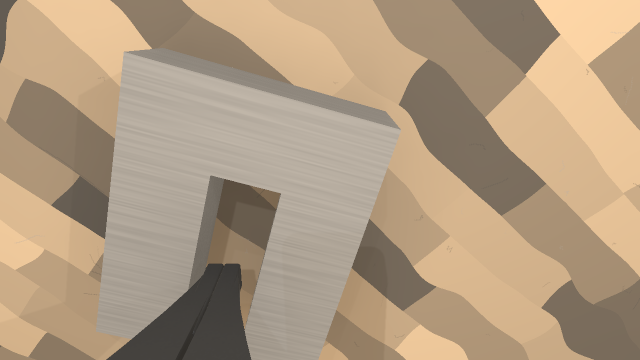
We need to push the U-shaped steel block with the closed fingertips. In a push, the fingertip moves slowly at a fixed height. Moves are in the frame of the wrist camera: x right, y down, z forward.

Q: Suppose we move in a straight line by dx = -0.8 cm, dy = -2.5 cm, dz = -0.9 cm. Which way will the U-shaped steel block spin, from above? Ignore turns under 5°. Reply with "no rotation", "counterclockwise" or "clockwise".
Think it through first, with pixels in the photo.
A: The push goes from [225, 274] to [192, 201].
In the photo, it goes mostly up.
The center of mass is at [243, 212]. Projected to the push's height, it's at [239, 221].
The push's line passes left of the center of mass.
Pushing up, left of the center of mass, turns it clockwise.
Answer: clockwise

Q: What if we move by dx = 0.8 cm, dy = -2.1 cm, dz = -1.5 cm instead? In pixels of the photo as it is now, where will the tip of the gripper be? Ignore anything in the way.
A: [240, 215]

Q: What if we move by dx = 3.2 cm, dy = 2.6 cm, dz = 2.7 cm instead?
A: [320, 322]

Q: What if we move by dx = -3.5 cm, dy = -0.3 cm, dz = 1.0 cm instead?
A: [132, 260]

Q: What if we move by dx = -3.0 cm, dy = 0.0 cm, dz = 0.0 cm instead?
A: [134, 274]
